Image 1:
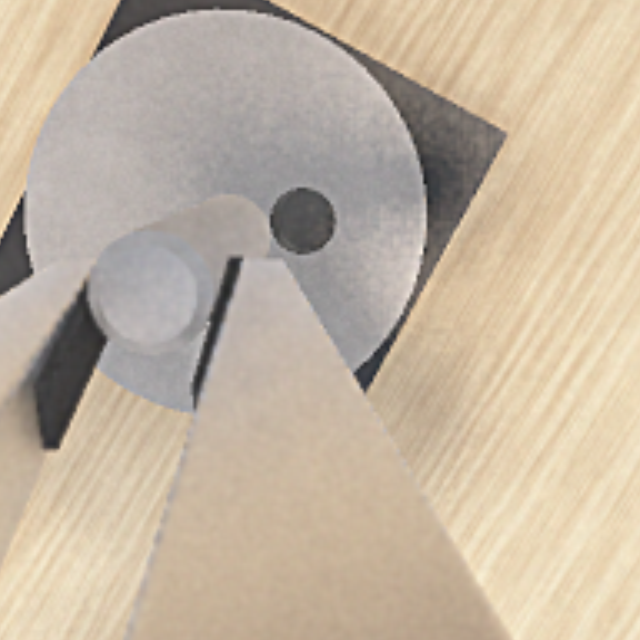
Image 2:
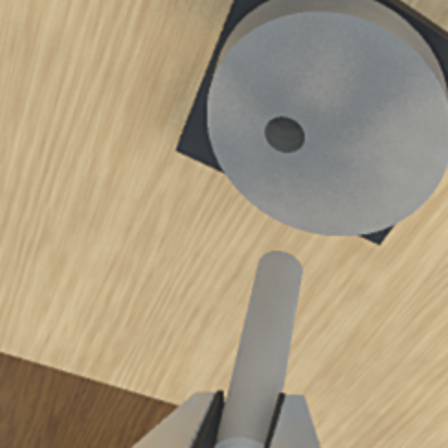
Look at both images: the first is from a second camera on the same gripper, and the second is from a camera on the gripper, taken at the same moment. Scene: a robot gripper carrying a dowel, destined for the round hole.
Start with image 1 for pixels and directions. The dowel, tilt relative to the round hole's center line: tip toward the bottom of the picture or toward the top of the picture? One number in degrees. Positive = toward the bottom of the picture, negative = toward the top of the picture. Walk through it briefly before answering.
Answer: Tip at (230,235)
50 mm back along its center line: (179,272)
If it were straight, that would be at (160,253)
The difference has a component of 19.0 px toward the bottom of the picture
At about 8.59 px/mm, that's 19.0 / 8.59 = 2.2 mm
Its back end leans asin(2.2 / 50) = 3° that way, so its tip points toward the top of the picture
Final answer: -3
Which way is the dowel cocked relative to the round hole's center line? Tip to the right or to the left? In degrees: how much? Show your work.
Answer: Tip at (230,235)
50 mm back along its center line: (179,272)
If it were straight, that would be at (160,253)
The difference has a component of 18.1 px to the right
At about 8.48 px/mm, that's 18.1 / 8.48 = 2.1 mm
Its back end leans asin(2.1 / 50) = 2° that way, so its tip points to the left
Final answer: 2° left
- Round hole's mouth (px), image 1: (302,221)
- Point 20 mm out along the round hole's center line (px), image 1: (292,224)
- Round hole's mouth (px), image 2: (284,135)
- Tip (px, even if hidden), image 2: (281,265)
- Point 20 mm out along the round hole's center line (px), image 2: (280,167)
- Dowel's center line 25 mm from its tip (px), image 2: (269,324)
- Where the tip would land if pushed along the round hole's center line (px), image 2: (296,135)
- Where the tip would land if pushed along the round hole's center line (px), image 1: (284,221)
